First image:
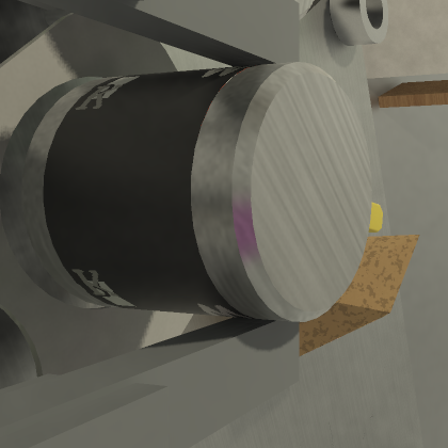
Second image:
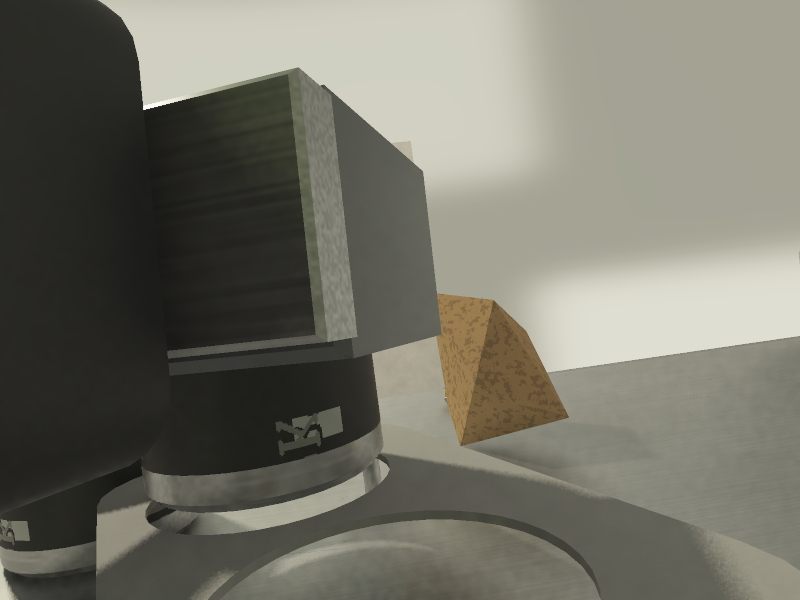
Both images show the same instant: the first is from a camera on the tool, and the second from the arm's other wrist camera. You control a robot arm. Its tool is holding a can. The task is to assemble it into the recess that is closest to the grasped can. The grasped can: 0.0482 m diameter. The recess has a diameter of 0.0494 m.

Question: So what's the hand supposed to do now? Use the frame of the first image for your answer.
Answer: It's lined up and straight, so guide it straight in.
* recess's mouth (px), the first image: (111, 192)
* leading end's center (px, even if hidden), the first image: (121, 192)
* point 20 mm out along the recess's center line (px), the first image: (187, 192)
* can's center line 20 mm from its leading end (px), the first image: (198, 192)
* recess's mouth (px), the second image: (272, 482)
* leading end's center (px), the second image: (270, 469)
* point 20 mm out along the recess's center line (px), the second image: (260, 387)
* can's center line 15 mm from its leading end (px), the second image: (261, 398)
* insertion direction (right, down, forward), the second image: [0.13, 0.99, 0.03]
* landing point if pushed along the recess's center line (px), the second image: (272, 482)
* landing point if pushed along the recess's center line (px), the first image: (111, 192)
